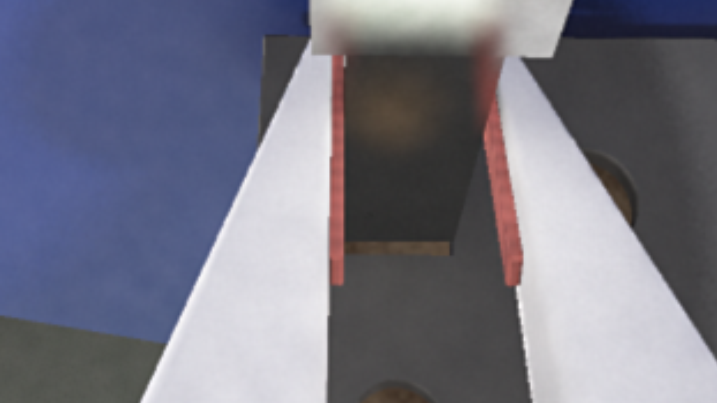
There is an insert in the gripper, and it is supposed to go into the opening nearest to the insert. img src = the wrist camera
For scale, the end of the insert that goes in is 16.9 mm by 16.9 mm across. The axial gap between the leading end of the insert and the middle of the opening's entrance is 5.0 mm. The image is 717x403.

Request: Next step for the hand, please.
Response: It's lined up and straight, so push it straight in.
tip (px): [396, 184]
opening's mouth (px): [392, 193]
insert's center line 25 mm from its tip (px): [404, 120]
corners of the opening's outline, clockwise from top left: [336, 136], [446, 137], [453, 255], [335, 254]
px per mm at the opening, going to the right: 6.3
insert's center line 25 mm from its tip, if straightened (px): [404, 121]
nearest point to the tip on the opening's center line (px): [394, 182]
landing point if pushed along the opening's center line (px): [394, 195]
